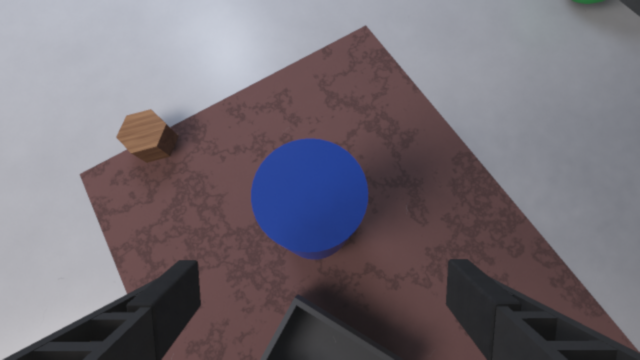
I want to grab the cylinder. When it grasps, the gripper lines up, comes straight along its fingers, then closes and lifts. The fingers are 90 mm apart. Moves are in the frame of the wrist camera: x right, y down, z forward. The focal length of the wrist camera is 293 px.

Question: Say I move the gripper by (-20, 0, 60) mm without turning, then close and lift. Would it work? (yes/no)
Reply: no
